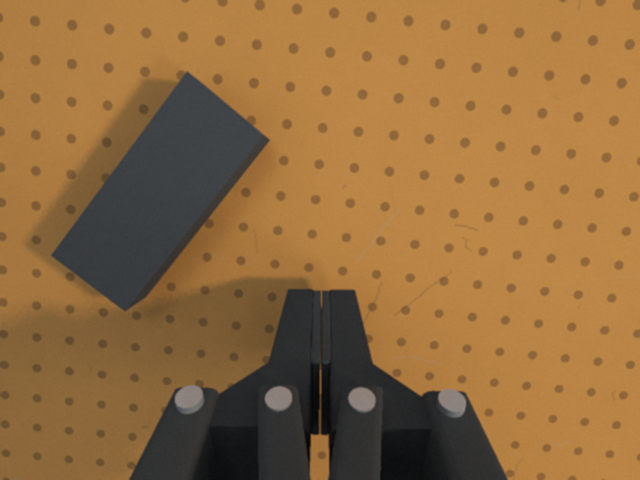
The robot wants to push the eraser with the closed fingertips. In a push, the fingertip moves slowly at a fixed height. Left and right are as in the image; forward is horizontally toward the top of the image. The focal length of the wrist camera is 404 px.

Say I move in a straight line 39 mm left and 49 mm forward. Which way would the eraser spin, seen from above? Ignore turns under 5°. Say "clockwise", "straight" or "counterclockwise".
counterclockwise

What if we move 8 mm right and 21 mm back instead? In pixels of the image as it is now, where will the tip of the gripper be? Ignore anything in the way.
(351, 402)
